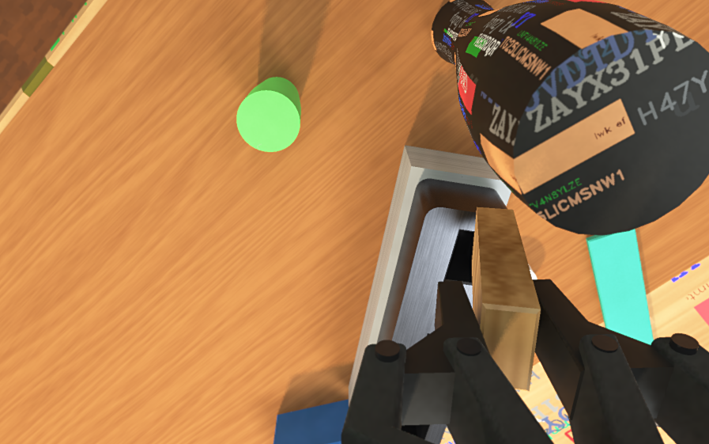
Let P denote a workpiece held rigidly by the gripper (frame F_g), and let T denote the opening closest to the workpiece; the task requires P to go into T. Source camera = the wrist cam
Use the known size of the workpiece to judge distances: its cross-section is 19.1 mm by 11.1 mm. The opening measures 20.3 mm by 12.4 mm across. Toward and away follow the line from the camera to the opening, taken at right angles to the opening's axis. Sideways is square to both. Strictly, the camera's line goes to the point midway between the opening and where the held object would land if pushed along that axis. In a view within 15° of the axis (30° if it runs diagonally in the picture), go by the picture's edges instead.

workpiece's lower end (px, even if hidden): [491, 236]
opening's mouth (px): [469, 258]
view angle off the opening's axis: 34 degrees
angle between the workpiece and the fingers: 16 degrees
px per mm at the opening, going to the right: 2.9
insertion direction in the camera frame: [-0.01, -0.46, 0.89]
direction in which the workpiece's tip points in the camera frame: [0.21, -0.31, 0.93]
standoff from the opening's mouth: 10 mm
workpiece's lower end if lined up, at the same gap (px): [476, 274]
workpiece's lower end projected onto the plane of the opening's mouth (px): [484, 221]
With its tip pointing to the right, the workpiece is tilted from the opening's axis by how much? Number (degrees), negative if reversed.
7
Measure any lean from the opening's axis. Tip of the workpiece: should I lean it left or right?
Left.
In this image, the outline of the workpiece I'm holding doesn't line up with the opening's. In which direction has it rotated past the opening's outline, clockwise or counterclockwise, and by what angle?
Counterclockwise, 10°.
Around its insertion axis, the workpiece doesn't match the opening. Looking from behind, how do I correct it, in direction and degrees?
Clockwise by 10°
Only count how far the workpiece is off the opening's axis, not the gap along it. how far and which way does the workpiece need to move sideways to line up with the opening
10 mm left
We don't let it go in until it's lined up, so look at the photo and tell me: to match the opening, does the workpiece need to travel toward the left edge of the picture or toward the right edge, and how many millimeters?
Toward the left edge, 10 mm
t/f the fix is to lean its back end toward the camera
false
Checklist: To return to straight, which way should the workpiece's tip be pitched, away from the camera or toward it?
The tip should be pitched 14° toward the camera.
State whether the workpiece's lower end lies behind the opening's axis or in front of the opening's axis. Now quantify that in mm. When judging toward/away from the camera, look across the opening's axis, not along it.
in front, 12 mm
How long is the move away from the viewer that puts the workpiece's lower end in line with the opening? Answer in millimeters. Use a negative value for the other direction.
12
